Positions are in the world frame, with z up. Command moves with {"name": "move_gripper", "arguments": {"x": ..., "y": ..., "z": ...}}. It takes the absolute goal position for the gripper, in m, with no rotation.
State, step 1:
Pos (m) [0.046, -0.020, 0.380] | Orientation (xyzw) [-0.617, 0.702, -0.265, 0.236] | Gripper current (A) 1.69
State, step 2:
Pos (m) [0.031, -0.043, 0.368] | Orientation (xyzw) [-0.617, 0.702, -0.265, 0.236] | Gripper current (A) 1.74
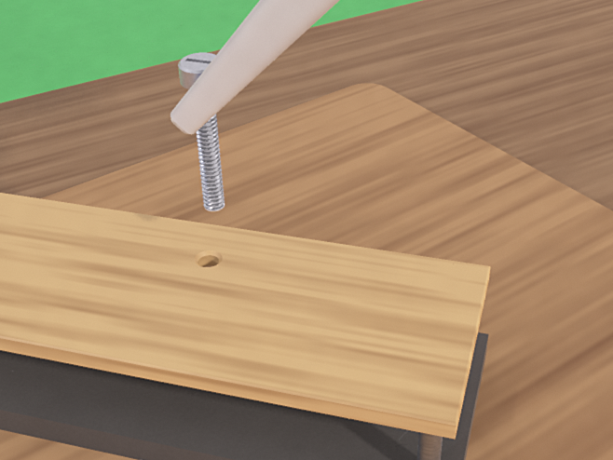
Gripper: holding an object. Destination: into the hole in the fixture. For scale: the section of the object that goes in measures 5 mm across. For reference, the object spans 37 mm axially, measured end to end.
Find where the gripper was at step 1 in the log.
[0.046, -0.020, 0.380]
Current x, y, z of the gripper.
[0.031, -0.043, 0.368]
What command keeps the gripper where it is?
{"name": "move_gripper", "arguments": {"x": 0.031, "y": -0.043, "z": 0.368}}
